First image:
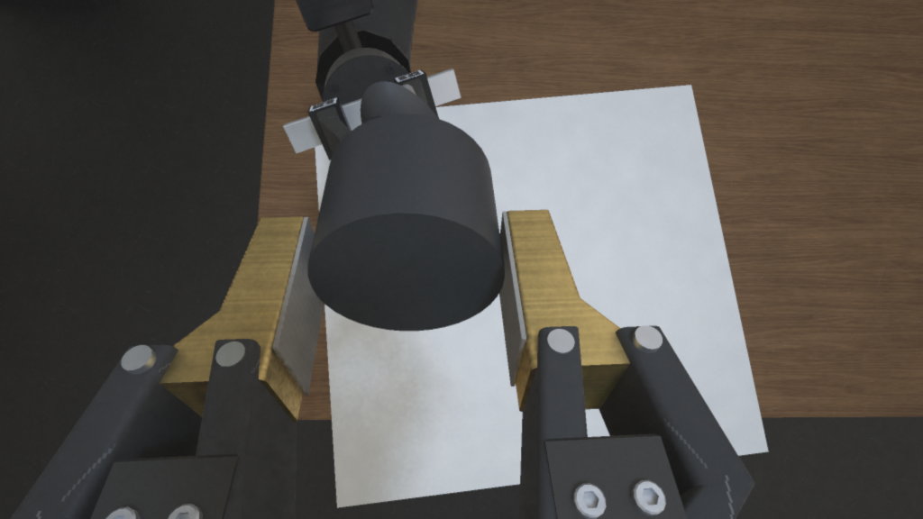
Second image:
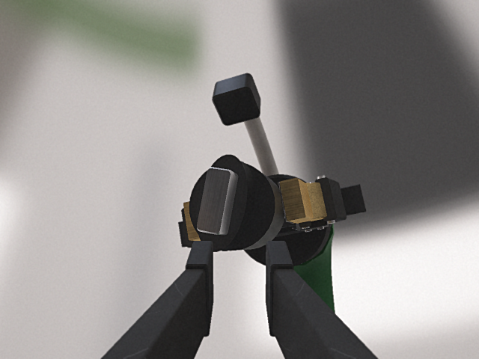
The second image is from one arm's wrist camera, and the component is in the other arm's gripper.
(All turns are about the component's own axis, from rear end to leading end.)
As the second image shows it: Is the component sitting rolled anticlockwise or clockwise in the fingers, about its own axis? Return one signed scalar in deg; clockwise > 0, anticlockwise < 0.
21.2
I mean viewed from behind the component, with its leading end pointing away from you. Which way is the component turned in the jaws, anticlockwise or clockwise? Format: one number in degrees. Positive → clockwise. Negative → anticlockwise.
-21.2
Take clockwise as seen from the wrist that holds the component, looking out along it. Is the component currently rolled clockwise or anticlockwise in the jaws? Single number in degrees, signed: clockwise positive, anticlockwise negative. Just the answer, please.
-21.2
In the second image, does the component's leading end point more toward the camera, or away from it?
toward
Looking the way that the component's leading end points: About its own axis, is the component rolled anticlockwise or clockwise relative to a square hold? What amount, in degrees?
21.2 degrees anticlockwise
